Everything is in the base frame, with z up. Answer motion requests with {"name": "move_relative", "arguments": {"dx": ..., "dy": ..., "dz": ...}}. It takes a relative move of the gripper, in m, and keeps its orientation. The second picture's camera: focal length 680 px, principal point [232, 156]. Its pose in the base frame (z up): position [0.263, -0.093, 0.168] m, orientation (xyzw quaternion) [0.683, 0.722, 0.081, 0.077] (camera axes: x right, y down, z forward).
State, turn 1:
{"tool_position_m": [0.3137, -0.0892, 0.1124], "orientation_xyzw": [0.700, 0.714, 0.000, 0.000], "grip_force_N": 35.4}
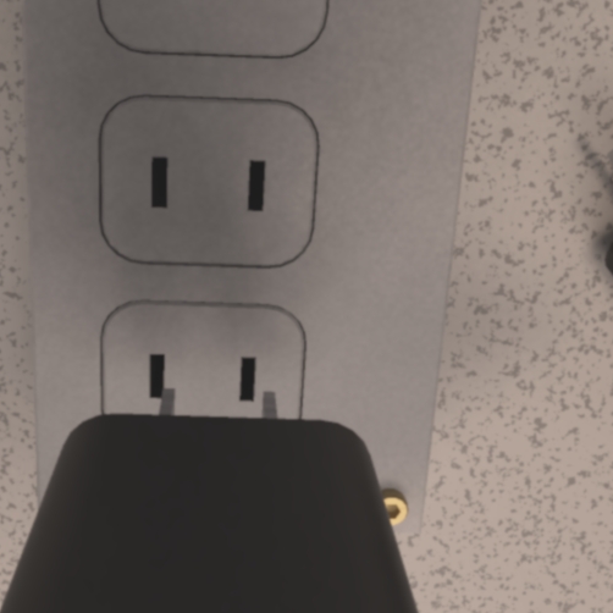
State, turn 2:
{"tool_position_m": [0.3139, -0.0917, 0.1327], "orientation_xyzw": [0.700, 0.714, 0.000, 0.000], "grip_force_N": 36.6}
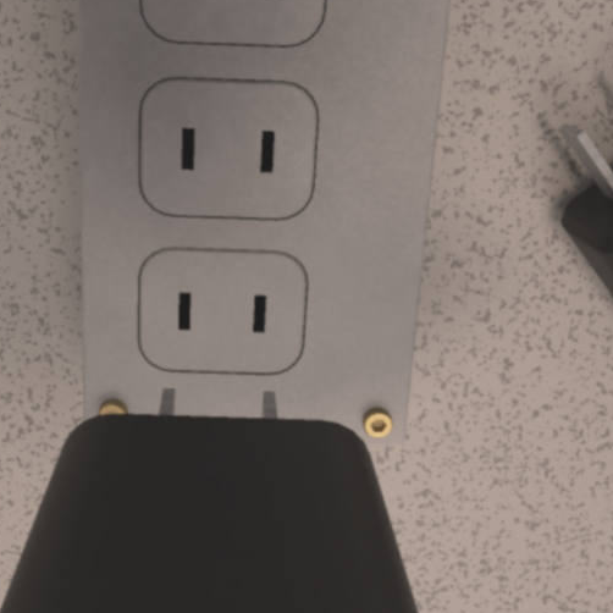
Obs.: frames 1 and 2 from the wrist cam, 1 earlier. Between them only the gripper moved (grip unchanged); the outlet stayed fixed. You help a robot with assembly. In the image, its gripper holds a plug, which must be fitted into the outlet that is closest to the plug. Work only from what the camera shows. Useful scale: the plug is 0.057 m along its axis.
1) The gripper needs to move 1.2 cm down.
{"name": "move_relative", "arguments": {"dx": 0.0000, "dy": 0.0000, "dz": -0.0120}}
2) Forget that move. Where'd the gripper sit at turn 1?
[0.3137, -0.0892, 0.1124]
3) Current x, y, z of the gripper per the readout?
[0.3139, -0.0917, 0.1327]
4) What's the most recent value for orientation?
[0.700, 0.714, 0.000, 0.000]
